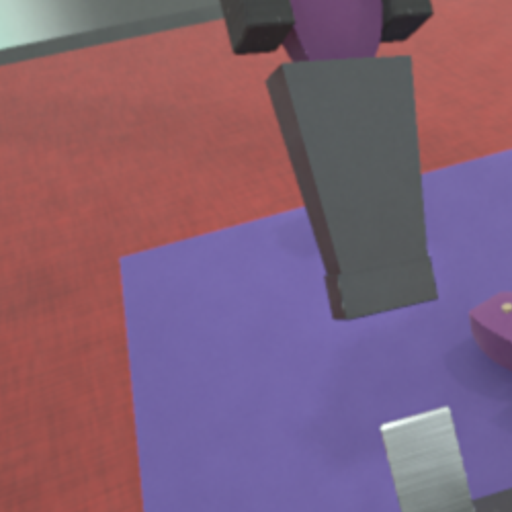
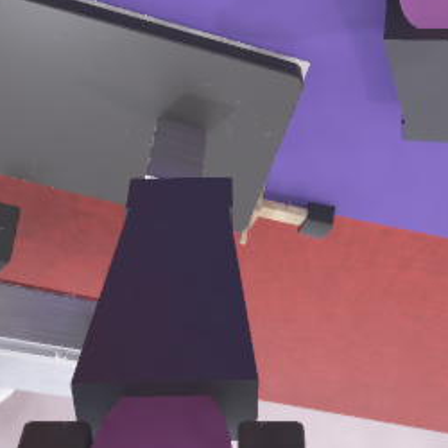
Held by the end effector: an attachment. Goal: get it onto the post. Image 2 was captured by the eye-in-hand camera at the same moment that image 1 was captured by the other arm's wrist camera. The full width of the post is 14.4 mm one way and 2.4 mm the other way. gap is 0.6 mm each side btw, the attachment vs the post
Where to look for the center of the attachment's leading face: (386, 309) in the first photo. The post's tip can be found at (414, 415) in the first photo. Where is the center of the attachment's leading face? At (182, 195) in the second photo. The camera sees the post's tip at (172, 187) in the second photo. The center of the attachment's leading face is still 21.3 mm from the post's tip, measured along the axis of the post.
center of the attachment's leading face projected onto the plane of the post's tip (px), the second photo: (189, 141)
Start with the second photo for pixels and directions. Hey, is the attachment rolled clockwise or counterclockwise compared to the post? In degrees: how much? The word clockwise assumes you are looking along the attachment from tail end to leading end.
17° counterclockwise
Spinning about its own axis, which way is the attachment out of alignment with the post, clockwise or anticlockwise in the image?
It's out anticlockwise.
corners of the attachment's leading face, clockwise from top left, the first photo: (331, 320), (422, 298), (439, 299), (345, 321)
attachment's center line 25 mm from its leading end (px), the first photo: (363, 197)
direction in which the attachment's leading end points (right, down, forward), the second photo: [-0.04, -0.51, 0.86]
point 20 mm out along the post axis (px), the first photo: (390, 320)
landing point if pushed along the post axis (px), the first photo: (409, 402)
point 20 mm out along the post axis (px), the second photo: (164, 240)
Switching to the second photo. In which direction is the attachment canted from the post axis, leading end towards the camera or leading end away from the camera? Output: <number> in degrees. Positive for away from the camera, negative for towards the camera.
-1
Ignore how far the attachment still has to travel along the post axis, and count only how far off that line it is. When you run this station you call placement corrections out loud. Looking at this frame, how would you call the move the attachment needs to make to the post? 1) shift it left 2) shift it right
1
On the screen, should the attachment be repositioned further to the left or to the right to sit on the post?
It should be repositioned further to the left.
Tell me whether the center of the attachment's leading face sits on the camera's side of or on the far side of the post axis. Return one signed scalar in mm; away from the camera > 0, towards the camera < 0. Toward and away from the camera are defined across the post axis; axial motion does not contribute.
-14
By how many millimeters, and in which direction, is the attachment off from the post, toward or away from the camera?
14 mm toward the camera
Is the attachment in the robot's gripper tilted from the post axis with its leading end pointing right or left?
left
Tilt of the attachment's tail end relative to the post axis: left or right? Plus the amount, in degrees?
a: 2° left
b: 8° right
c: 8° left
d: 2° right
d
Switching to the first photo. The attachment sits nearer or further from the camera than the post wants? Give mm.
Further, 15 mm.
